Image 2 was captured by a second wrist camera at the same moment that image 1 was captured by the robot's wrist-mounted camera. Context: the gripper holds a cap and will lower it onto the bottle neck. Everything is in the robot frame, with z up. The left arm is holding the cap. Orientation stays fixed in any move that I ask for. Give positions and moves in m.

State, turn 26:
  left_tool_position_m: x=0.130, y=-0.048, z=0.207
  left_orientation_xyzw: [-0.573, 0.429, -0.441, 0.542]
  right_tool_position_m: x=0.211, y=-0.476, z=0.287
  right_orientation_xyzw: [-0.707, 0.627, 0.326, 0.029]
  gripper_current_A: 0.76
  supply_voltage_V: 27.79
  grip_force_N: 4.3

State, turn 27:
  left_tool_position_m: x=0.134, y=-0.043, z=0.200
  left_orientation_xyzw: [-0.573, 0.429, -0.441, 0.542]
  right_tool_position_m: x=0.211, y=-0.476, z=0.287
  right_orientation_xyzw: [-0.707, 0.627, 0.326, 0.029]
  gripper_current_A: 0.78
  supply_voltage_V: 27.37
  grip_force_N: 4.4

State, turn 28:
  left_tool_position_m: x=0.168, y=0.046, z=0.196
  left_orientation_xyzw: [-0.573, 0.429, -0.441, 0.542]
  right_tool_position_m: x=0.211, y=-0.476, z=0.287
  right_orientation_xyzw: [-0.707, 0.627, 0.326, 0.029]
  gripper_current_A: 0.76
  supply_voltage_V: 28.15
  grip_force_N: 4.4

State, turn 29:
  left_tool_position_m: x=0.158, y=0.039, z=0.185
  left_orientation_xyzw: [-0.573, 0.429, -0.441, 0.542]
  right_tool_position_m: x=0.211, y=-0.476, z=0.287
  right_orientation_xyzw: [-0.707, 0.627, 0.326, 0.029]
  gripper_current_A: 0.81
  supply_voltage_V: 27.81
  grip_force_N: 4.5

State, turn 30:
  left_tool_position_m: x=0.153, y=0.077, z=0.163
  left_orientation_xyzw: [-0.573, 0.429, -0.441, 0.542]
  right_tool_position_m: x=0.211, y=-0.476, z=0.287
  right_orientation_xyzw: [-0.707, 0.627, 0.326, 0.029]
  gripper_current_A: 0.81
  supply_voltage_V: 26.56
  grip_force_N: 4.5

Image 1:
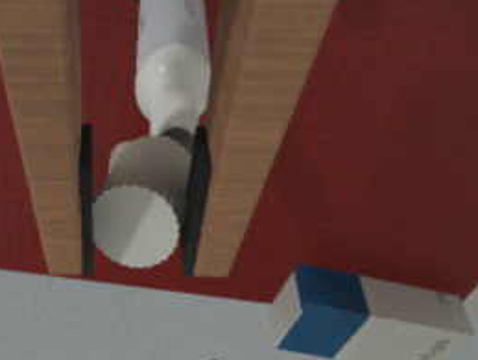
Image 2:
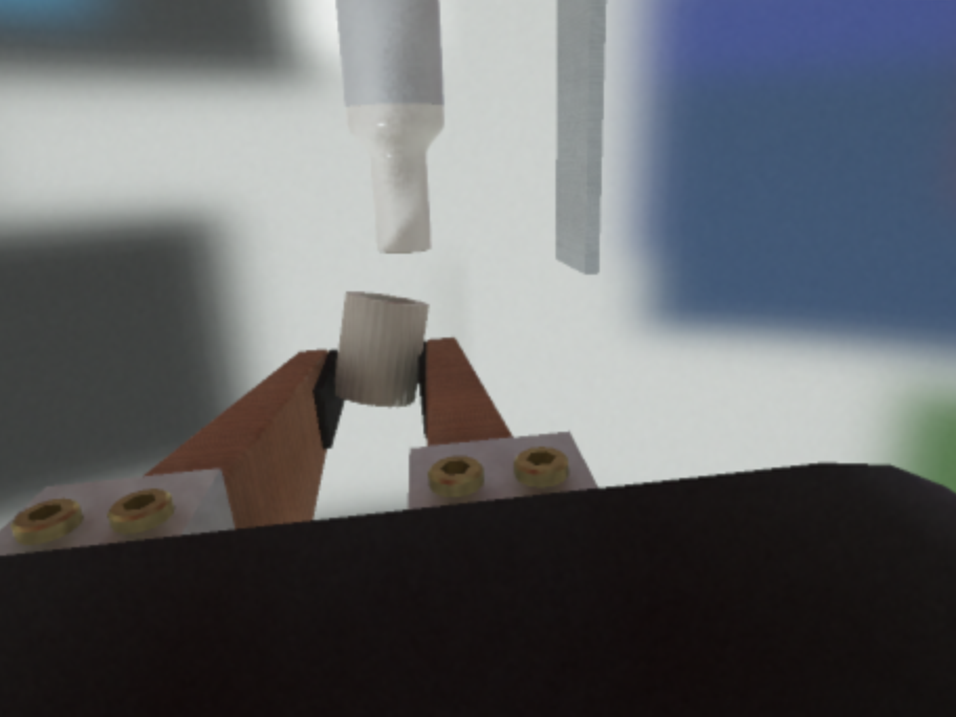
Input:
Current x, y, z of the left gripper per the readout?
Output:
x=0.153, y=0.077, z=0.163
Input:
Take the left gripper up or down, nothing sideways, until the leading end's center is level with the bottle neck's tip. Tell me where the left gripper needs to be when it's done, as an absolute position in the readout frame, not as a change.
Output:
x=0.153, y=0.077, z=0.153
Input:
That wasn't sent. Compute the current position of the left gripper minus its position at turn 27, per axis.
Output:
x=0.019, y=0.120, z=-0.037
